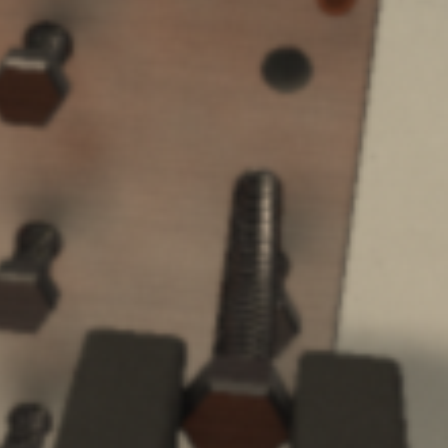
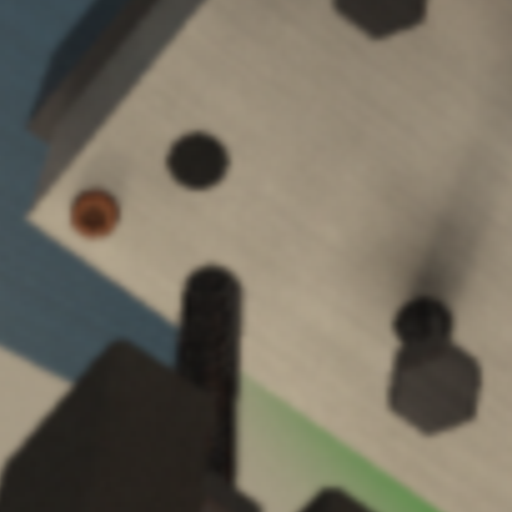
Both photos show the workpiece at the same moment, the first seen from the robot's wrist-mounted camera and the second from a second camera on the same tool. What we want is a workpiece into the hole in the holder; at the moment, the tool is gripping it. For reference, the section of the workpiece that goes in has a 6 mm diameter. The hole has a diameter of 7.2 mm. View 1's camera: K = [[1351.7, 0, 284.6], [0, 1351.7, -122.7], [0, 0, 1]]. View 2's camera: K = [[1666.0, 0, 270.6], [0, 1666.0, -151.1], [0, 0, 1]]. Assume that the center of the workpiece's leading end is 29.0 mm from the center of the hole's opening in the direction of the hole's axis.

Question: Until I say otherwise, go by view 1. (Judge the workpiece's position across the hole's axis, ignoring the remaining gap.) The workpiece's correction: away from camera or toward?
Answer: Toward the camera.

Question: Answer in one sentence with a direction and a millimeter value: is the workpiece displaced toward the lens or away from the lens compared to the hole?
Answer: It is displaced 1.2 mm away from the lens.

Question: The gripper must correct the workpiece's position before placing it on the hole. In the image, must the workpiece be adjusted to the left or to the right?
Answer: To the right
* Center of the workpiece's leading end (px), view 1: (258, 188)
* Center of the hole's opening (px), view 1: (286, 70)
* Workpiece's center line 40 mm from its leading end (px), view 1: (235, 428)
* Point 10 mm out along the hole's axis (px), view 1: (284, 104)
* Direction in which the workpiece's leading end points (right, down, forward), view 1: [0.03, -0.31, 0.95]
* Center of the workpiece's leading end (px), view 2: (212, 290)
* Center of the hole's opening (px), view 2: (198, 161)
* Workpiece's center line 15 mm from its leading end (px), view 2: (206, 375)
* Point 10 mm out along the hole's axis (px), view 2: (194, 200)
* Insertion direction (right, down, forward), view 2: [0.00, -0.23, 0.97]
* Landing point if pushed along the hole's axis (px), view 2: (221, 164)
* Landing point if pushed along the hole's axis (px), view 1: (269, 76)
